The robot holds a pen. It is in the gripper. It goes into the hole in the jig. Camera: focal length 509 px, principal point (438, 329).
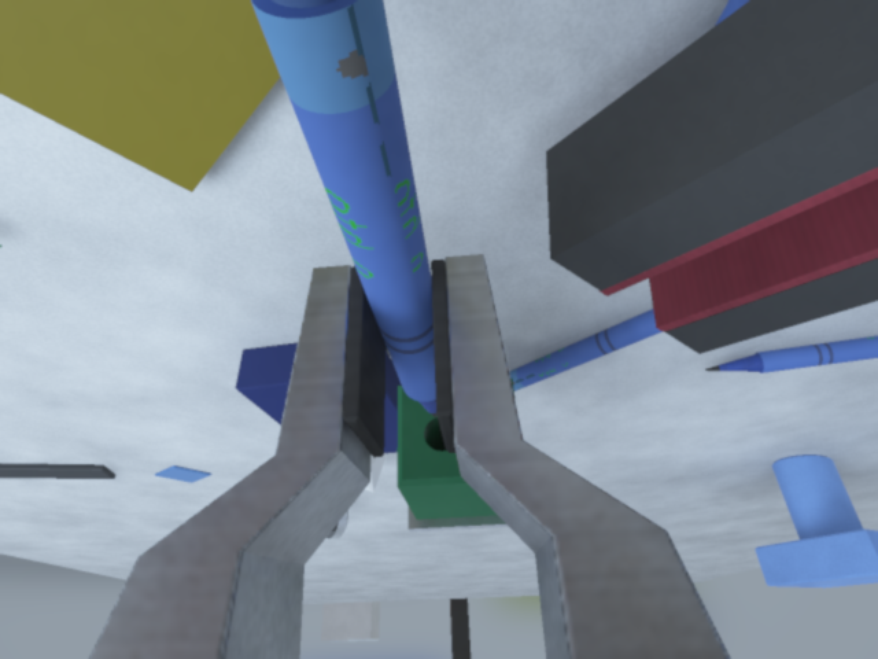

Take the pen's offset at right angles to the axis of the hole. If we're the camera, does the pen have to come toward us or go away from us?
away from us

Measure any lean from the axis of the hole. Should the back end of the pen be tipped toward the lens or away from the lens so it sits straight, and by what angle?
Away from the lens, 3°

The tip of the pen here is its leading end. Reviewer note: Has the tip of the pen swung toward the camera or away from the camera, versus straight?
The tip has swung 3° away from the camera.
